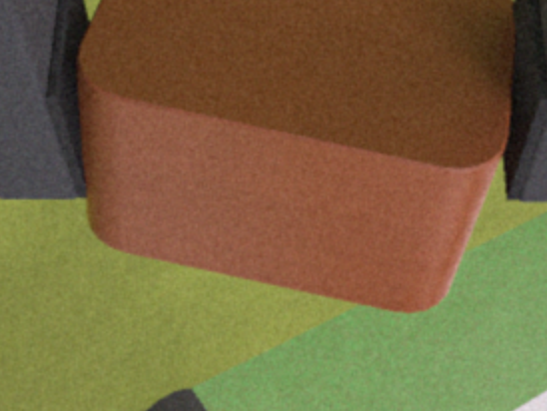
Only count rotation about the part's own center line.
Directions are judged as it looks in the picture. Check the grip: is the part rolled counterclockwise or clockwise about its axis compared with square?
Clockwise
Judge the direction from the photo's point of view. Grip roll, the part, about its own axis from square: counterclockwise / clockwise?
Clockwise
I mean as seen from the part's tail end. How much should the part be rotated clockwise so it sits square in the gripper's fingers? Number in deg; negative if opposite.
-10.2
